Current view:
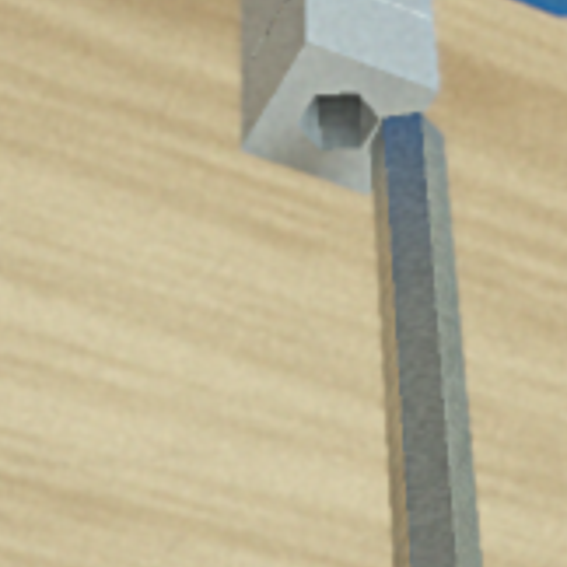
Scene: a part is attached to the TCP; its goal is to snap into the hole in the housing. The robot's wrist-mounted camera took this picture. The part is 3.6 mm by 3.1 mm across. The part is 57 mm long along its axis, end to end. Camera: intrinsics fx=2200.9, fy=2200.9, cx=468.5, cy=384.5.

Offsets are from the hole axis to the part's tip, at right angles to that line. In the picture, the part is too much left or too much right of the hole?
Too much right

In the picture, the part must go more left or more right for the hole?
More left

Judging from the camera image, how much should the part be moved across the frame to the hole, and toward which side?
3 mm toward the left

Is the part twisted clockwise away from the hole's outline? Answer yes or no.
No

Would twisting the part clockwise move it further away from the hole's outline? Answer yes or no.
No

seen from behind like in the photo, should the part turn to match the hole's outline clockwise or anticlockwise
clockwise

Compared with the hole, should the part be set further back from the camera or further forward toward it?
Further back

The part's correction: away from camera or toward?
Away from the camera.
